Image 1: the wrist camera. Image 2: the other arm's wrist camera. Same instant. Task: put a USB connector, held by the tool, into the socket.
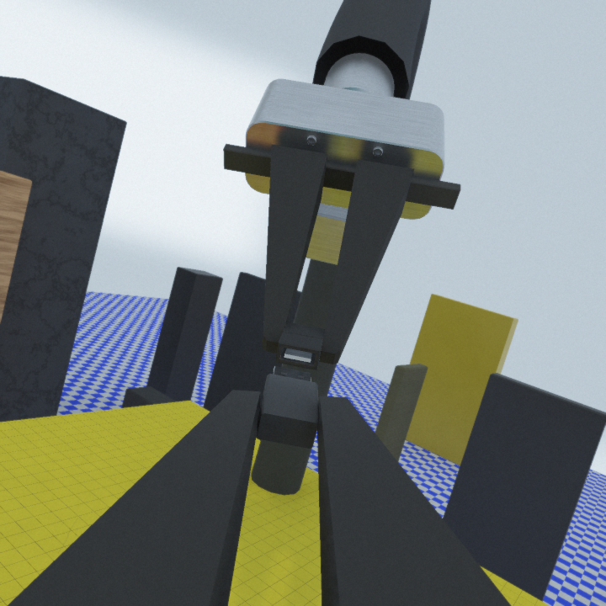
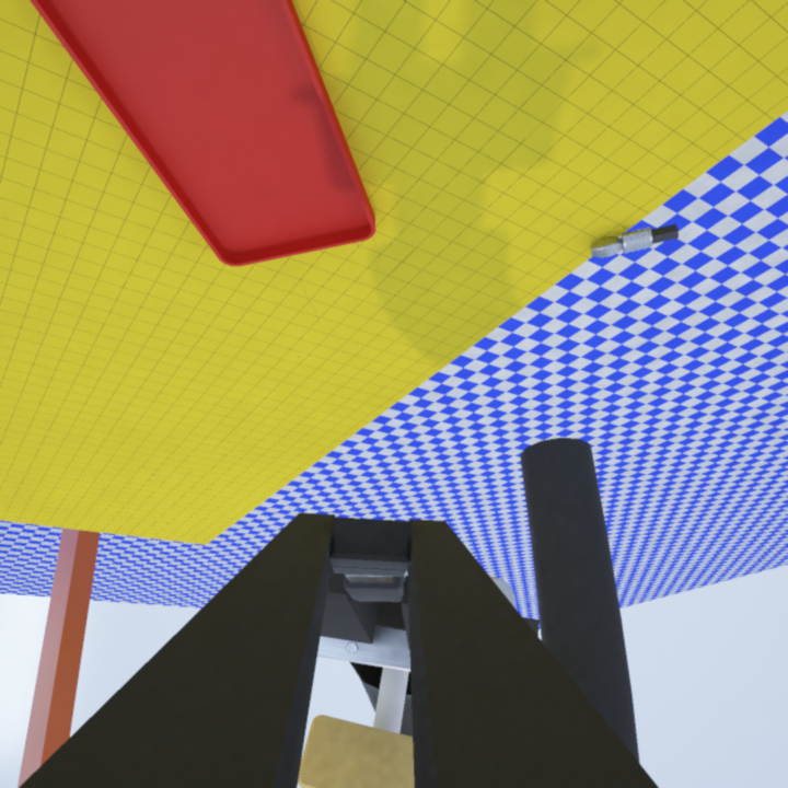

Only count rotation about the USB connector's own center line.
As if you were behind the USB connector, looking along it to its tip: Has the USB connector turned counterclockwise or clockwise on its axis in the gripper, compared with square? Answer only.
Clockwise
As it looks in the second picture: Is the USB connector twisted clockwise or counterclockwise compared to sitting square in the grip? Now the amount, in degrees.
Counterclockwise, 7°
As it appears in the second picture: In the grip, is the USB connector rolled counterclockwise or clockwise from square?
Counterclockwise
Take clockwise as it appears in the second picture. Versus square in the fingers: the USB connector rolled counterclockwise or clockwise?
Counterclockwise
